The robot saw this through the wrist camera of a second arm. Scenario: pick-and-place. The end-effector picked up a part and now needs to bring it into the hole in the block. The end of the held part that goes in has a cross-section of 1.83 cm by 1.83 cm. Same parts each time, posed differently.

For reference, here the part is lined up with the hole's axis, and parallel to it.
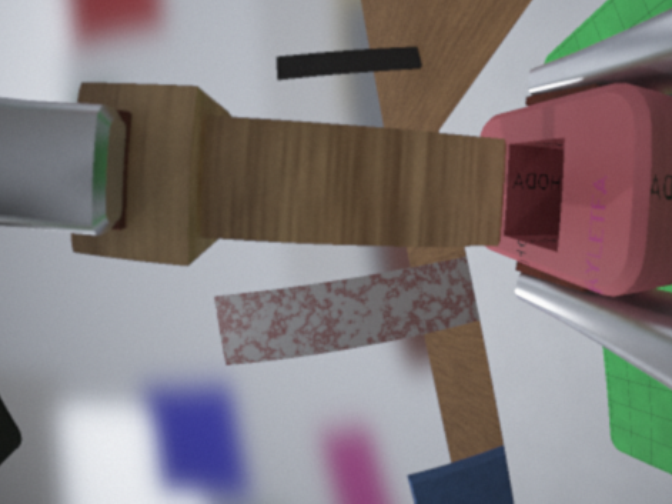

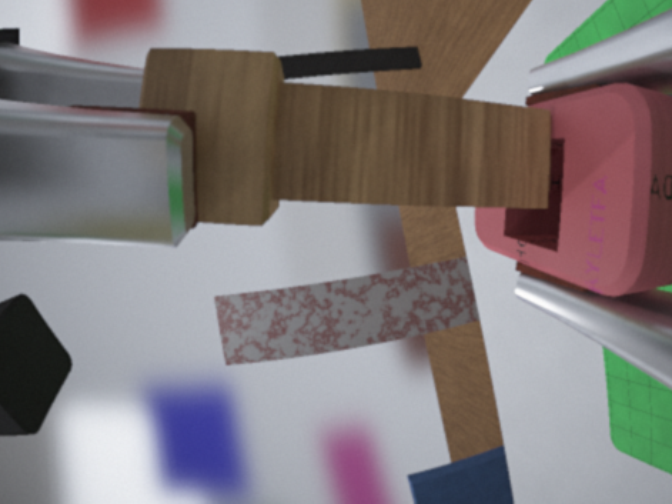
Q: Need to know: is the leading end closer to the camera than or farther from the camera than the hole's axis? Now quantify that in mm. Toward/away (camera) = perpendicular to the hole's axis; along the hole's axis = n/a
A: 2 mm farther
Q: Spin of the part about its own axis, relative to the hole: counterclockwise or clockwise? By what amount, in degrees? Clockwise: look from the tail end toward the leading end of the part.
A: 1° counterclockwise

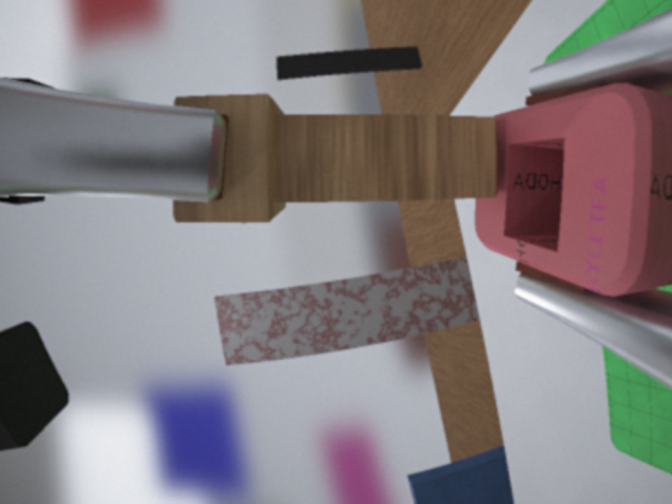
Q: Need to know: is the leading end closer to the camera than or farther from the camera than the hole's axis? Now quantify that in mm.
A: 21 mm farther
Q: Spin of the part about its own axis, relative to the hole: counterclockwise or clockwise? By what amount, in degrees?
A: 0°

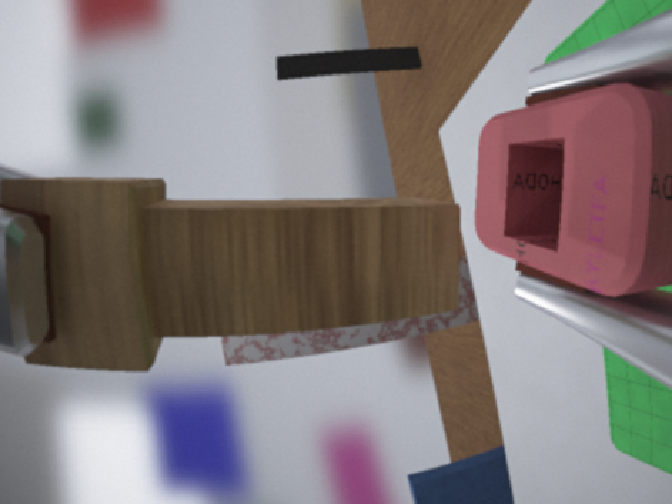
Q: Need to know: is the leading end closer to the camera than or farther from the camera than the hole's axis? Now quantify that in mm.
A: 2 mm farther
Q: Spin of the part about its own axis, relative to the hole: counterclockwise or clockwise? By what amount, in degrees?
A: 1° counterclockwise

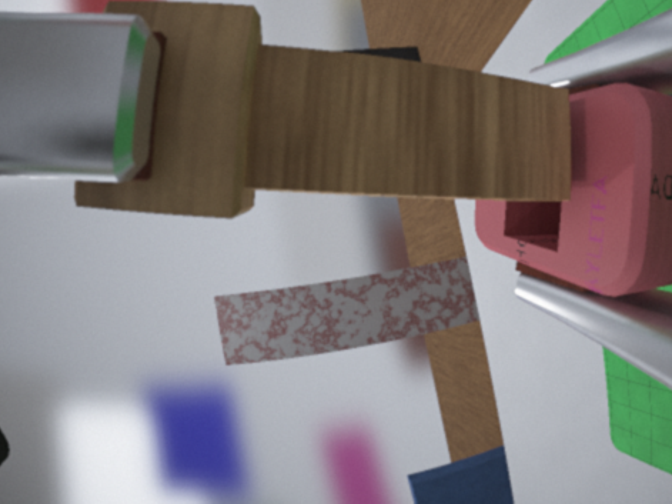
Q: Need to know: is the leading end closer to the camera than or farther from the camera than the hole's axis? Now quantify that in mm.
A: 8 mm closer
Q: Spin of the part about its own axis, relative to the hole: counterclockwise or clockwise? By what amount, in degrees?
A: 4° counterclockwise

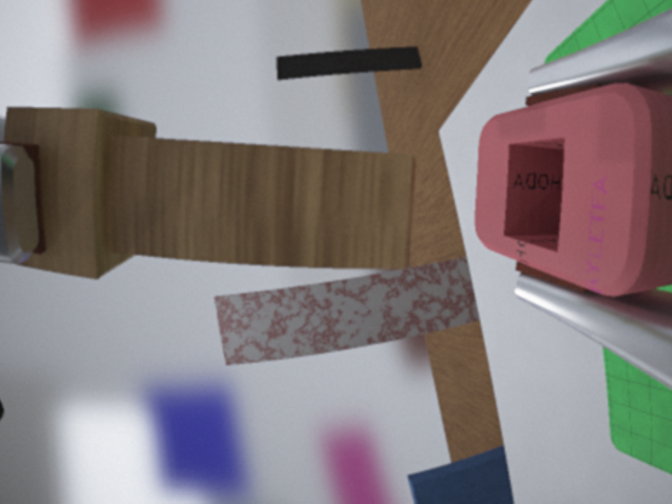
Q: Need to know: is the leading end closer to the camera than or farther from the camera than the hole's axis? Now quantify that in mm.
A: 1 mm farther
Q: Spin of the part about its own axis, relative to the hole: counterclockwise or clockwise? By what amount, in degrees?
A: 2° clockwise

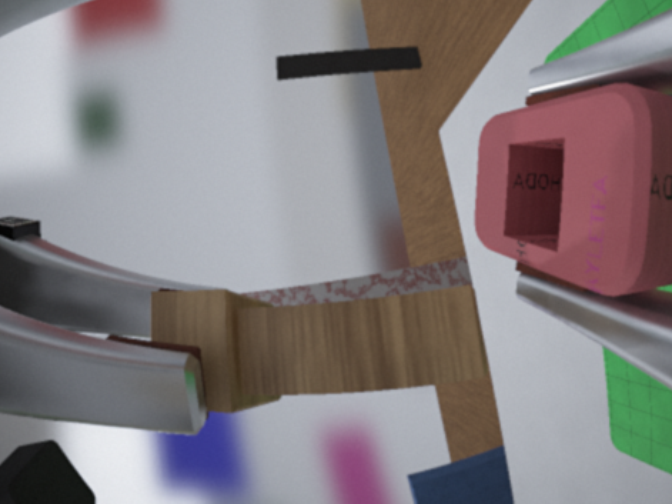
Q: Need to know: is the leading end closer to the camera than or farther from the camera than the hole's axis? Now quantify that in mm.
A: 10 mm farther
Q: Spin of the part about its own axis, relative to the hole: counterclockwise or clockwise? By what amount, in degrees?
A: 26° counterclockwise

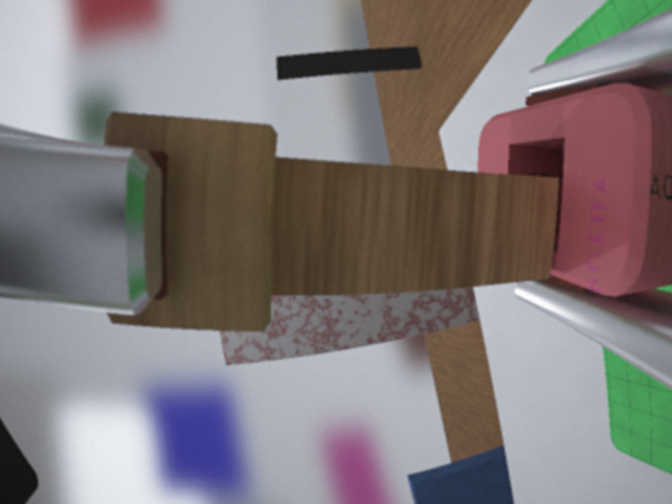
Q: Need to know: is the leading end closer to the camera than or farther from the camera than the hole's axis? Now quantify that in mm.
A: 1 mm closer
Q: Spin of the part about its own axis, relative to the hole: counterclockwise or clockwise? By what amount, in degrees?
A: 0°
